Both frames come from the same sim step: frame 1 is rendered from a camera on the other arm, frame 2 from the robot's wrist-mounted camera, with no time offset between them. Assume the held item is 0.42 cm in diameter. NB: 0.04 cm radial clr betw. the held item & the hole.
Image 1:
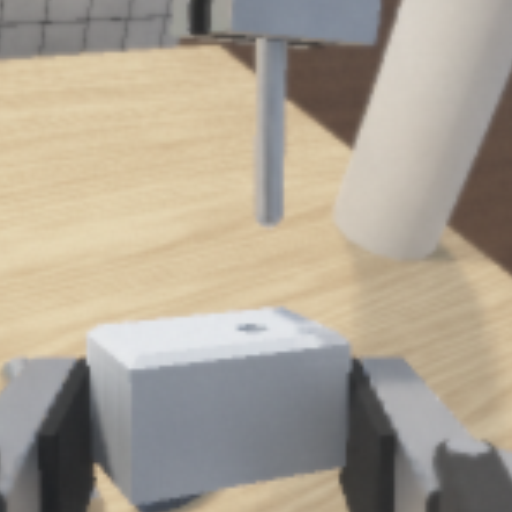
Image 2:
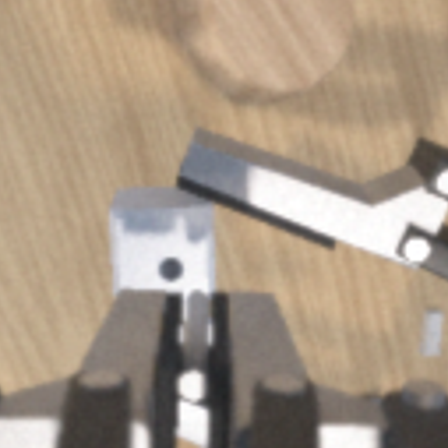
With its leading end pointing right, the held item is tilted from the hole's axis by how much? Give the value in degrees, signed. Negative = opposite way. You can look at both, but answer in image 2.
0

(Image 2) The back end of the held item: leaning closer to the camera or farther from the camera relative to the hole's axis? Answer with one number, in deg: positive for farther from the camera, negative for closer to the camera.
0

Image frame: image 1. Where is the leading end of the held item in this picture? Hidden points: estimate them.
(268, 227)

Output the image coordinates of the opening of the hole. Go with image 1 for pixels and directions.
(252, 327)

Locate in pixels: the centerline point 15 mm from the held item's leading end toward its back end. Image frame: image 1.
(270, 121)

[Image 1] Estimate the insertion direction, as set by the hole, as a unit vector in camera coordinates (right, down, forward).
[-0.01, 0.98, 0.17]

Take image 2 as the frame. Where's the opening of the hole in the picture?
(170, 269)

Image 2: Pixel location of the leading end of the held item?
(197, 297)

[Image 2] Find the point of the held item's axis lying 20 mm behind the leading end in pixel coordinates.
(195, 337)

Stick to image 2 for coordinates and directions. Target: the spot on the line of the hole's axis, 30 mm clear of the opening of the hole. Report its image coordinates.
(163, 323)

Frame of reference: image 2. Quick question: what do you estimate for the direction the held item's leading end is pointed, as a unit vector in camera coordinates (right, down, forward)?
[-0.03, -0.21, 0.98]

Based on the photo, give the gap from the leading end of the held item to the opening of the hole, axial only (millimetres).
16.1

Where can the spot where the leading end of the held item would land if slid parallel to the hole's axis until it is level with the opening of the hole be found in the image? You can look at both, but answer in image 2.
(198, 270)

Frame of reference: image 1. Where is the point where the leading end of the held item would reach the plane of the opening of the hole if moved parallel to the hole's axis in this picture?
(266, 336)
